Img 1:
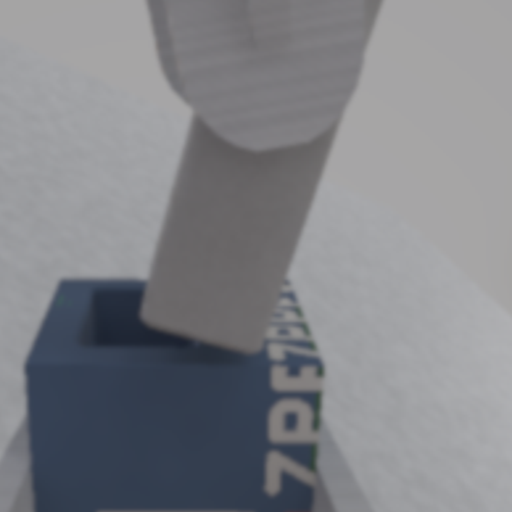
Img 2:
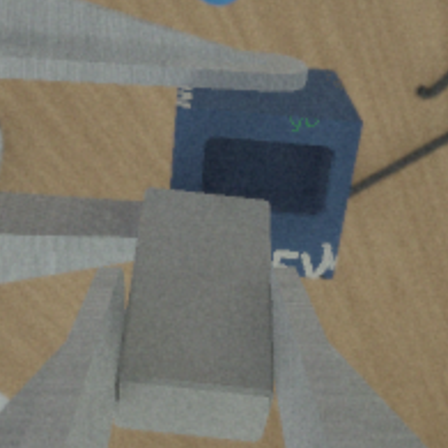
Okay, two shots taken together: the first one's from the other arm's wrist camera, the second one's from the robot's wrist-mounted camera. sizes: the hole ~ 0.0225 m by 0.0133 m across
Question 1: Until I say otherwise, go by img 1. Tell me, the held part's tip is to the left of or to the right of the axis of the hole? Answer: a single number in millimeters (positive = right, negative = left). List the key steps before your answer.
Tip at (200, 307), hole at (141, 314)
Gap along the axis ≈ 4.2 mm
Pushed straight in, it lands at (199, 343)
Its miss has a component of 58.6 px right
Scale that way ≈ 8.64 px/mm
Offset = 58.6 / 8.64 = 6.8 mm
Final answer: 6.8
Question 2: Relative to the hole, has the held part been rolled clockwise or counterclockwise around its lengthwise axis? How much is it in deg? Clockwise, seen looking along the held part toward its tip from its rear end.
2° clockwise
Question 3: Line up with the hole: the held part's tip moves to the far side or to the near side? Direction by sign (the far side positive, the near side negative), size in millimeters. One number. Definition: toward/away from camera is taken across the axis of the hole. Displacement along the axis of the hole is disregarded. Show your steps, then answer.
Img 1: tip at (200, 307), hole at (141, 314)
Img 2: tip at (204, 218), hole at (265, 177)
Let g be the gap along the axis, d the offset away from img 1's camera, and s the offset to the right in img 1
s ≈ 6.8 mm
In img 1 it looks 0.7 mm out along the axis: 0.95 g + 0.31 d - 0.01 s = 0.7
In img 2 it looks -11.9 mm across the axis (right is positive): 0.96 d - 0.28 s = -11.9
Solving: g = 4.2 mm, d = -10.4 mm
Final answer: 10.4
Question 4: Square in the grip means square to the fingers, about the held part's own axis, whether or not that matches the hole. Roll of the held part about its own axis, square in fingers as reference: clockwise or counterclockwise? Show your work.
Across its tip, its midline runs from (151, 293) to (248, 320)
Square in the fingers, that would run from (151, 295) to (248, 318)
So it's rolled about 6° clockwise
Final answer: Clockwise
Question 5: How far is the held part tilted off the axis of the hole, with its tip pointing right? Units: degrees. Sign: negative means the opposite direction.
-15
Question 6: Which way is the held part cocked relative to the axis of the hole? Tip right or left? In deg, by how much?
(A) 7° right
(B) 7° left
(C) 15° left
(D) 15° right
C
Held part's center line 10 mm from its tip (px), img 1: (227, 218)
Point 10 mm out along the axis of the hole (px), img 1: (140, 231)
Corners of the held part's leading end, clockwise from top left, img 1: (155, 266), (245, 292), (253, 355), (145, 325)
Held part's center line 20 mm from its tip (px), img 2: (198, 301)
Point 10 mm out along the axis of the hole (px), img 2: (270, 201)
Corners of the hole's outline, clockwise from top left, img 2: (206, 137), (334, 147), (322, 216), (199, 206)
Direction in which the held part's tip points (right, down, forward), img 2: [0.05, -0.69, 0.72]
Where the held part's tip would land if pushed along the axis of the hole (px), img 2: (204, 207)
